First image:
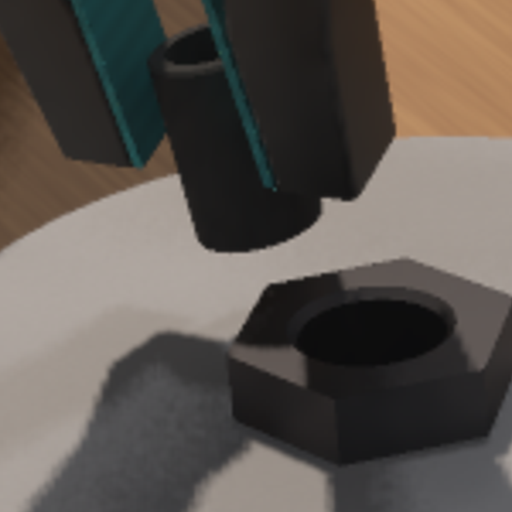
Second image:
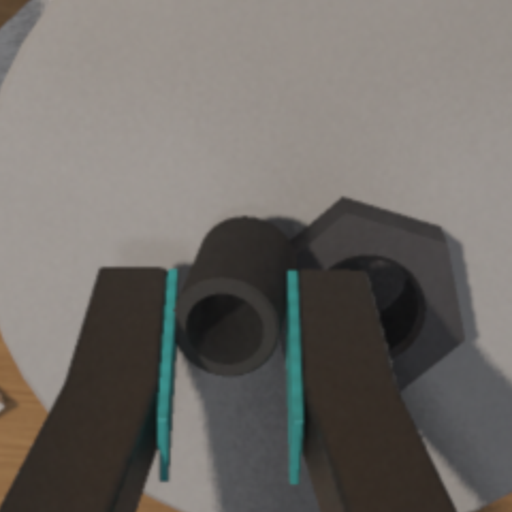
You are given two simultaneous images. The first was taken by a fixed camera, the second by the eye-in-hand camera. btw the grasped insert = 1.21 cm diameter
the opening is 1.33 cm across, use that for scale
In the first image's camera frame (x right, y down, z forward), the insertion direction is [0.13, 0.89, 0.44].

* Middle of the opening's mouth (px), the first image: (371, 325)
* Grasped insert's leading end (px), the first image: (259, 221)
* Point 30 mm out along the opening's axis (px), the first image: (344, 11)
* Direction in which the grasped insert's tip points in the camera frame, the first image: [0.27, 0.87, 0.41]
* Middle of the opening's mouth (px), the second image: (366, 310)
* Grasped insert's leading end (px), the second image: (247, 261)
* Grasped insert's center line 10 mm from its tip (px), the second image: (235, 297)
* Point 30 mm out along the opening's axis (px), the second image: (390, 420)
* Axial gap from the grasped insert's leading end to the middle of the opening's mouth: 4.2 mm
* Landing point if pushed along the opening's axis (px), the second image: (247, 249)
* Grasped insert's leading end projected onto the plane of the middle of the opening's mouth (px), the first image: (264, 261)
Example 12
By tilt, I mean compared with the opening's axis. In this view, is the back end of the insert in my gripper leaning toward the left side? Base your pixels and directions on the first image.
Yes
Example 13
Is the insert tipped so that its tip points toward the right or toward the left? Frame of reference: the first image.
Its tip points toward the right.
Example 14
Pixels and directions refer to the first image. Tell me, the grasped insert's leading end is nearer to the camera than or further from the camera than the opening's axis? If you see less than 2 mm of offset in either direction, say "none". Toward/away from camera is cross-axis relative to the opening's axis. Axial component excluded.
Further
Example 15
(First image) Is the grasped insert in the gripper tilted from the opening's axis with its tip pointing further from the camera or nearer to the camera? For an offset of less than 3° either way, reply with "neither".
neither
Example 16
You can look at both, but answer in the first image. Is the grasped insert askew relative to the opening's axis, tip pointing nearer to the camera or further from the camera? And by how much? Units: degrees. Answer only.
1° nearer
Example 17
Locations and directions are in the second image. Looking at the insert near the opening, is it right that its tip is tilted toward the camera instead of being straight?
Yes
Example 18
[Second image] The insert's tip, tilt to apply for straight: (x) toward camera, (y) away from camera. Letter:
y
